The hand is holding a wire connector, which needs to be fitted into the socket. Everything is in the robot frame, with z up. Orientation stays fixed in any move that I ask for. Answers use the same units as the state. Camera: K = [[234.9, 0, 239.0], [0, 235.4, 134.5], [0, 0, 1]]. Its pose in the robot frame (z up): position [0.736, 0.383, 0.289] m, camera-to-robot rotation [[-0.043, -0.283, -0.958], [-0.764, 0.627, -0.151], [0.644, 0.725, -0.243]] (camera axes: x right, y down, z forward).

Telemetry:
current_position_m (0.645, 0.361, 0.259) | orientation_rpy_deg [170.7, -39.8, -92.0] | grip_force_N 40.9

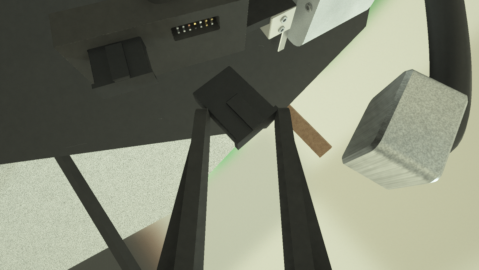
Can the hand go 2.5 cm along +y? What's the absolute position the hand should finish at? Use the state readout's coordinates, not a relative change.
(0.645, 0.386, 0.259)
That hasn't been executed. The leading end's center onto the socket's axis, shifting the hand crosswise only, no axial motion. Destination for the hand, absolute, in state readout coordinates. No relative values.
(0.654, 0.360, 0.260)
